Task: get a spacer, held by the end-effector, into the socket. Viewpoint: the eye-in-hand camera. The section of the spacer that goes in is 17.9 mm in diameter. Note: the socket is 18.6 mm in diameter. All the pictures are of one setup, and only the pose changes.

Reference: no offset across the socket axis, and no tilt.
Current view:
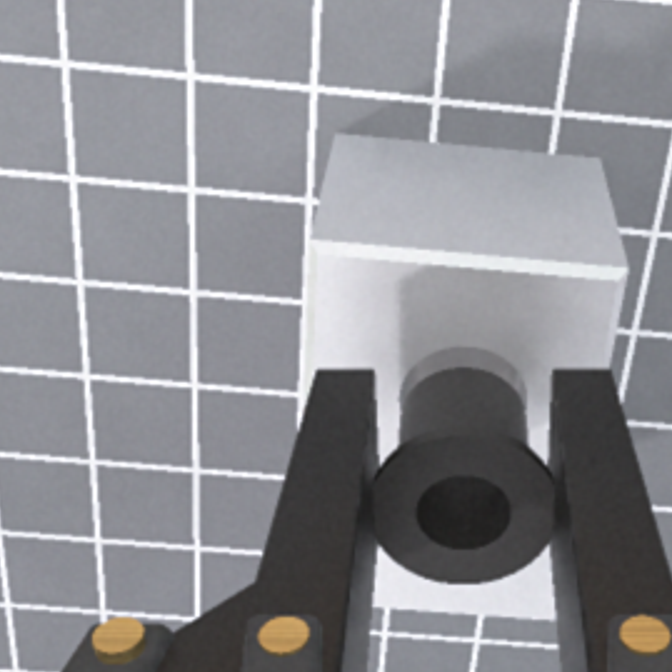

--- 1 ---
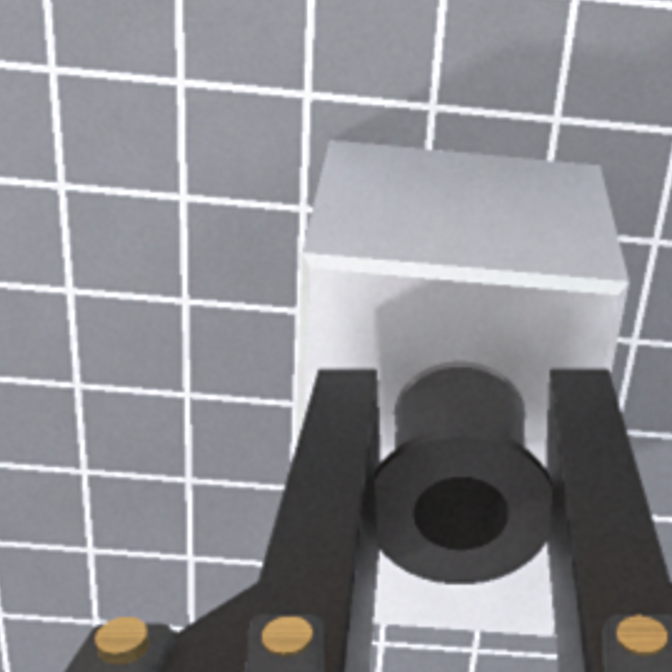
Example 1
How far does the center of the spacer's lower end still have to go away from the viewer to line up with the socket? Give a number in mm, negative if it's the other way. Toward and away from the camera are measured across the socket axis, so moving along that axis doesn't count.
-0.1
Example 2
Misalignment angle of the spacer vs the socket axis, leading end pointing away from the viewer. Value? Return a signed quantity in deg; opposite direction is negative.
0
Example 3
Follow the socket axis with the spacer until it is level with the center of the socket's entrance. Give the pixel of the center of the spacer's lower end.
(459, 417)
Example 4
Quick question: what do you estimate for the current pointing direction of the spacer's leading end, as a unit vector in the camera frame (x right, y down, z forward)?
[-0.01, -0.53, 0.85]
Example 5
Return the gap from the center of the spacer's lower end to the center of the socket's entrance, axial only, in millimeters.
0.7 mm

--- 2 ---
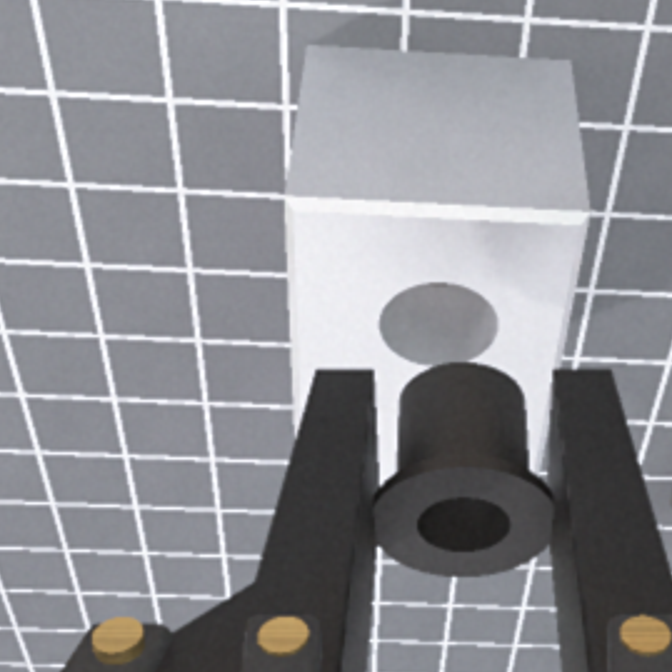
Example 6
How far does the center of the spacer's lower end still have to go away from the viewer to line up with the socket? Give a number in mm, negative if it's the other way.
4.8
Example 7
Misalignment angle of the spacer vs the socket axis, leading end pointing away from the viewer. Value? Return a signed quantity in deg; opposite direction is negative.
0
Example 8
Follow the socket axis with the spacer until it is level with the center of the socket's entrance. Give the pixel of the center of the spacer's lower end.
(461, 303)
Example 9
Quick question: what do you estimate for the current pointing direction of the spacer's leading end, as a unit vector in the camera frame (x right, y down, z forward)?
[-0.01, -0.72, 0.69]
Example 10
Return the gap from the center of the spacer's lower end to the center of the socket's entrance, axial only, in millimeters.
20.4 mm

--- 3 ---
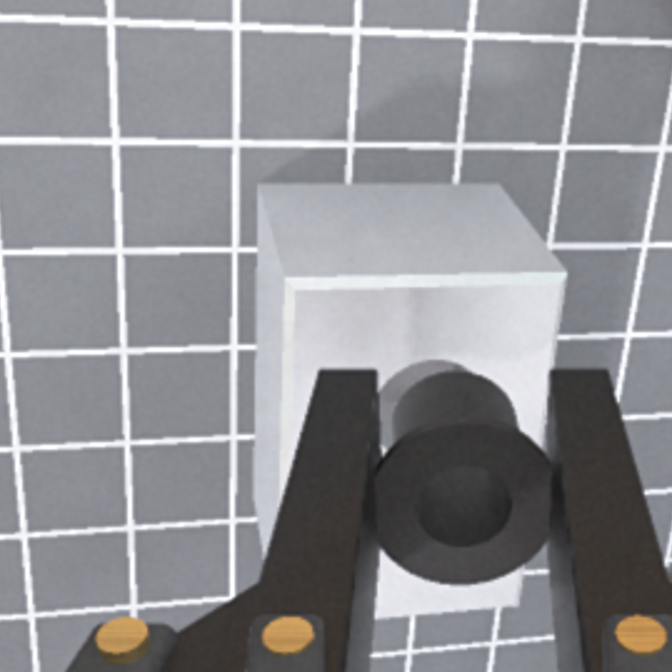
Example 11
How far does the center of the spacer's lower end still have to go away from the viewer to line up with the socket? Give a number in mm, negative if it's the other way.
8.4
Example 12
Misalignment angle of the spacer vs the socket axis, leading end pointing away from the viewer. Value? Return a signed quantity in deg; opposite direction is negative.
7
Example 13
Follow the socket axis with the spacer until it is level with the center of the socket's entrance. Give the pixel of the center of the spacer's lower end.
(425, 364)
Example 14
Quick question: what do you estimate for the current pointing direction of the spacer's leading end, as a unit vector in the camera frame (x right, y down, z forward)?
[-0.07, -0.43, 0.90]
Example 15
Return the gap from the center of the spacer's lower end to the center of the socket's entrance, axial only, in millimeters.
18.5 mm

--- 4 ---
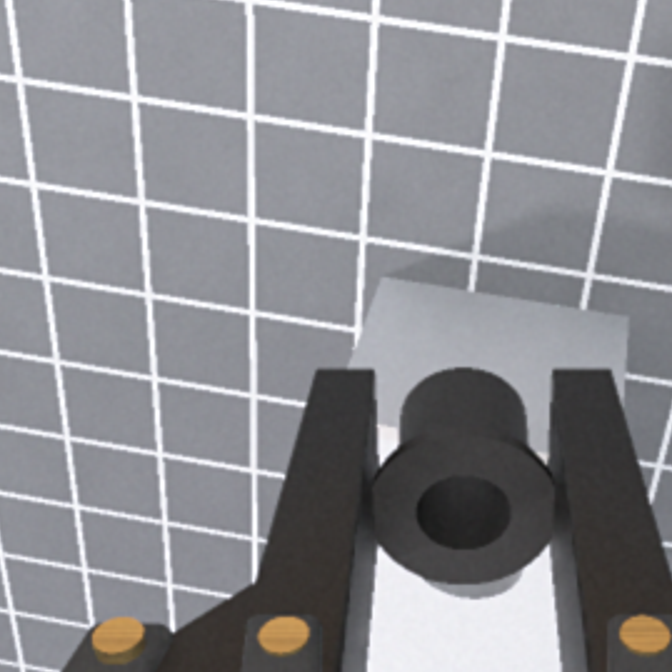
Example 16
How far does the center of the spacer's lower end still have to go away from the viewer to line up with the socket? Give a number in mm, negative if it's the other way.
30.1
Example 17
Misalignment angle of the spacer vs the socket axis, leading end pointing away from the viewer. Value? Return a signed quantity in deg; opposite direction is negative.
6
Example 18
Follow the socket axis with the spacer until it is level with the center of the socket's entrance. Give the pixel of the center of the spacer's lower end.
(466, 407)
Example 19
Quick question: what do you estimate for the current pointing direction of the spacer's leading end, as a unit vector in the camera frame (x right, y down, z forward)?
[0.00, -0.52, 0.86]
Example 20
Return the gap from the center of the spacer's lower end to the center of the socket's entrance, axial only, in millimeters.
3.0 mm

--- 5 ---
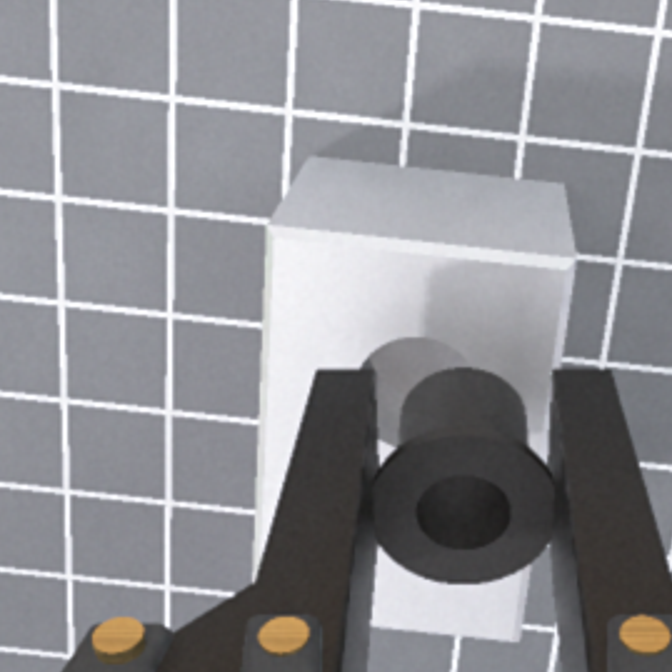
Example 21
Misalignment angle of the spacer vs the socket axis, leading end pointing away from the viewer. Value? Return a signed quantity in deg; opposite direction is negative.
-8
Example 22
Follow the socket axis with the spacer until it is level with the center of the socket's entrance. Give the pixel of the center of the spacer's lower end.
(464, 400)
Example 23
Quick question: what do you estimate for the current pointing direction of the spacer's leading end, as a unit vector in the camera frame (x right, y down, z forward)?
[0.00, -0.52, 0.86]
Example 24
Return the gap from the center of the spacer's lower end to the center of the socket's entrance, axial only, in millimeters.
6.6 mm

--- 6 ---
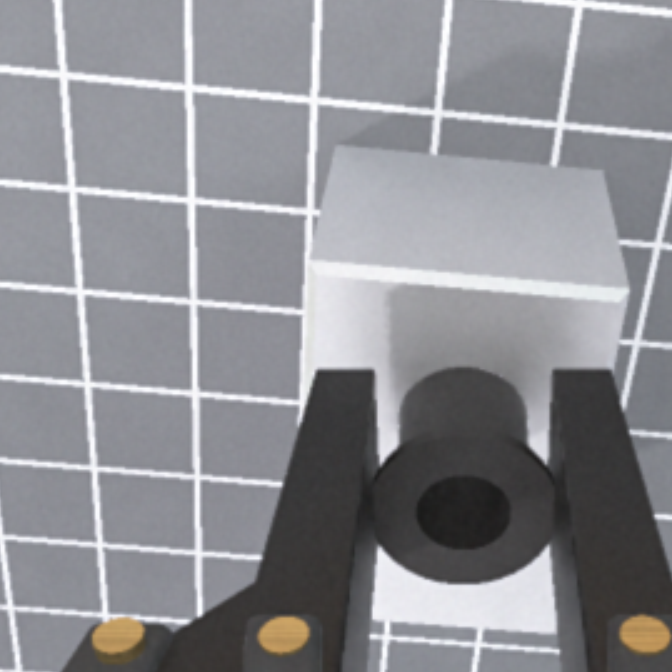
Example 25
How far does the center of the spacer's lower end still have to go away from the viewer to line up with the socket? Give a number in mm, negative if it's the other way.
2.0
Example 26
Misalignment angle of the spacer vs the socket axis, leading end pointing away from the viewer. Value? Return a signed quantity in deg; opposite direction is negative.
1
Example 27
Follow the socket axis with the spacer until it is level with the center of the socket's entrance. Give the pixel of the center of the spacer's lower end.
(463, 408)
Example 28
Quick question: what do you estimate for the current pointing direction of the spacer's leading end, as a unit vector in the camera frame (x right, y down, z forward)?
[0.00, -0.52, 0.86]
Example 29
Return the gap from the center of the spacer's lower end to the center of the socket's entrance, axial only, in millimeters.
2.9 mm

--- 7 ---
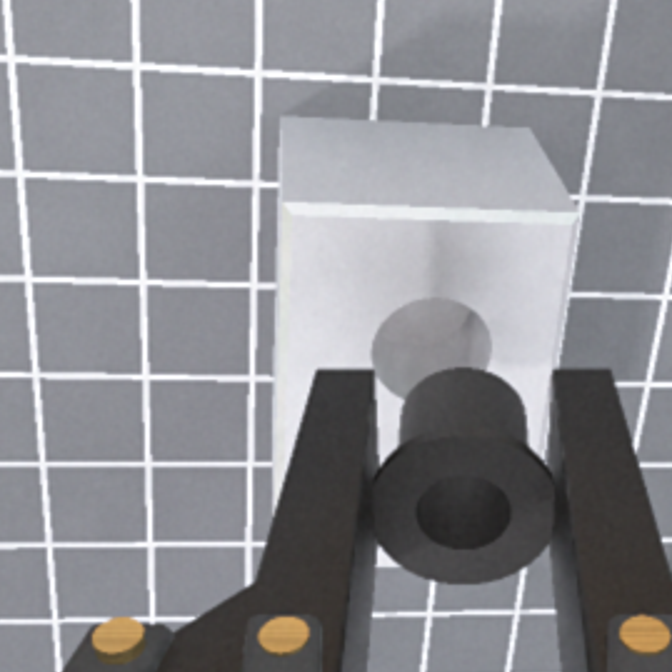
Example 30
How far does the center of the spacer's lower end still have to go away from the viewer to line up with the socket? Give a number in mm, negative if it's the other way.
-2.0
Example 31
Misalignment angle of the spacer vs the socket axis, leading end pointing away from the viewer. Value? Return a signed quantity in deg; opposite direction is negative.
-1
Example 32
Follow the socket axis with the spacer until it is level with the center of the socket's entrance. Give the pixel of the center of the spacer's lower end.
(447, 359)
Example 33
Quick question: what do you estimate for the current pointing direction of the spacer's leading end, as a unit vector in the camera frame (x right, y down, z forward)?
[0.00, -0.52, 0.86]
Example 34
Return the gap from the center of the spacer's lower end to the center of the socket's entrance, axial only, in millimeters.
17.5 mm
